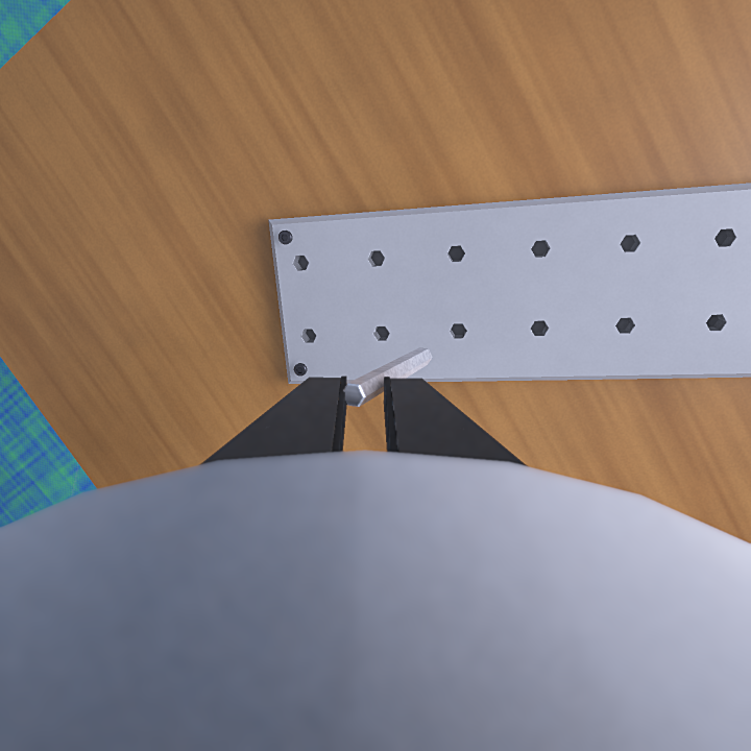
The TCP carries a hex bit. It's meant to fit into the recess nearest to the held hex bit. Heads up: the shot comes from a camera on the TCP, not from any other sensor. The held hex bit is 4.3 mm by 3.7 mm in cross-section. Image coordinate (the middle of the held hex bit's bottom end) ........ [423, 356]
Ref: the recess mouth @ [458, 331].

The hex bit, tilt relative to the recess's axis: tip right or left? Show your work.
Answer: Tip at [423, 356]
30 mm back along its center line: [374, 383]
If it were straight, that would be at [407, 399]
The difference has a component of 34.6 px left
At about 5.67 px/mm, that's 34.6 / 5.67 = 6.1 mm
Its back end leans asin(6.1 / 30) = 12° that way, so its tip points right
So: right
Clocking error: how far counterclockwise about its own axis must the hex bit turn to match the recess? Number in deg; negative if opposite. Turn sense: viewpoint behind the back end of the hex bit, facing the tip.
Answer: 5
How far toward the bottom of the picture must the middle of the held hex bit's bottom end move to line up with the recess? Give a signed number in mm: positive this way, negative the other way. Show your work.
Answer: Tip at [423, 356], recess at [458, 331]
Gap along the axis ≈ 42.9 mm
Pushed straight in, it lands at [436, 320]
Its miss has a component of 10.3 px toward the top of the picture
Scale that way ≈ 3.27 px/mm
Offset = 10.3 / 3.27 = 3.1 mm
So: 3.1
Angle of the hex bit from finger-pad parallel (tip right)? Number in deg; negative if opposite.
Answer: 23
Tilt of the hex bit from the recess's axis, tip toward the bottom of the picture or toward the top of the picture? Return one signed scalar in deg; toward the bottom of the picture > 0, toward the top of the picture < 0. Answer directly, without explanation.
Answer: 5
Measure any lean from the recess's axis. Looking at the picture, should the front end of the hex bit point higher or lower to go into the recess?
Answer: higher
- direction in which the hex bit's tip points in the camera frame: [0.37, -0.19, 0.91]
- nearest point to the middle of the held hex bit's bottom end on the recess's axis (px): [452, 370]
